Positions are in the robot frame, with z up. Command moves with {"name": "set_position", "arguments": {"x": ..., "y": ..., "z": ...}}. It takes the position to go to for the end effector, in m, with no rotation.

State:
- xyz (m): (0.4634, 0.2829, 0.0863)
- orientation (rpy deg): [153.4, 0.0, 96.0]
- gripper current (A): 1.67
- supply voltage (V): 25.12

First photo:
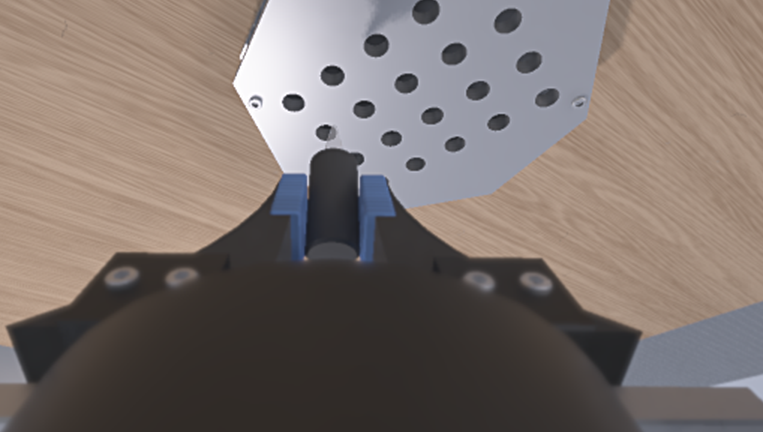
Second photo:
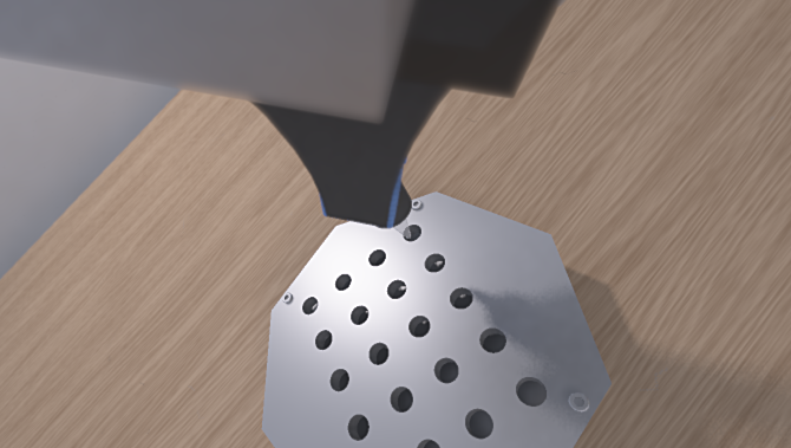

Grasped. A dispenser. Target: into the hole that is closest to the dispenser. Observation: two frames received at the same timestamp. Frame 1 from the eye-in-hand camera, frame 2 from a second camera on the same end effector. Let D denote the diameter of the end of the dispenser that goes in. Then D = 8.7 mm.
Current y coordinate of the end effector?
0.2829
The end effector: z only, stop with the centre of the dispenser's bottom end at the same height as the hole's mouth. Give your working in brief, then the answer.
Now at (0.4634, 0.2829, 0.0863)
Move by (0.0000, 0.0000, -0.0255)
x: 0.4634 + 0.0000 = 0.4634
y: 0.2829 + 0.0000 = 0.2829
z: 0.0863 - 0.0255 = 0.0608
=> {"name": "set_position", "arguments": {"x": 0.4634, "y": 0.2829, "z": 0.0608}}
